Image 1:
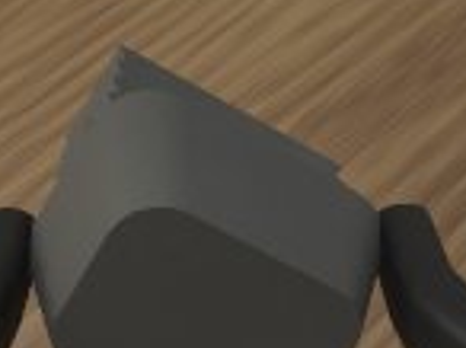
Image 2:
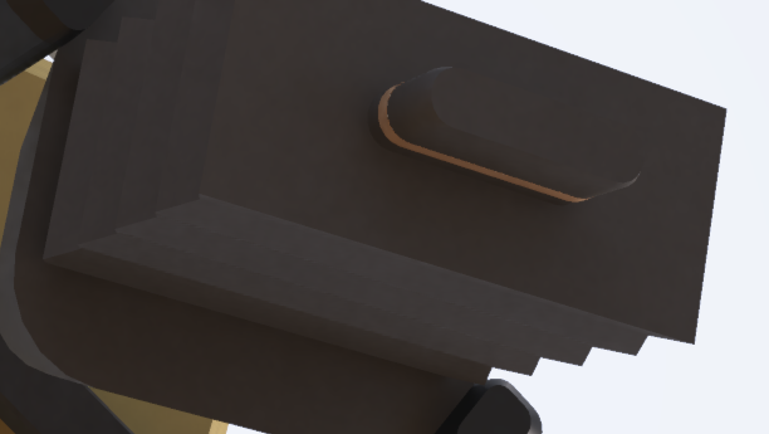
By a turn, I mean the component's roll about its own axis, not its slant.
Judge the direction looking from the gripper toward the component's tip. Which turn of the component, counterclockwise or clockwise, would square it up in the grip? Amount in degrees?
31 degrees counterclockwise

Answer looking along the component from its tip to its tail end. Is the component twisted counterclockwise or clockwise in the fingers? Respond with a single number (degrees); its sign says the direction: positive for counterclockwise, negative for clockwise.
31
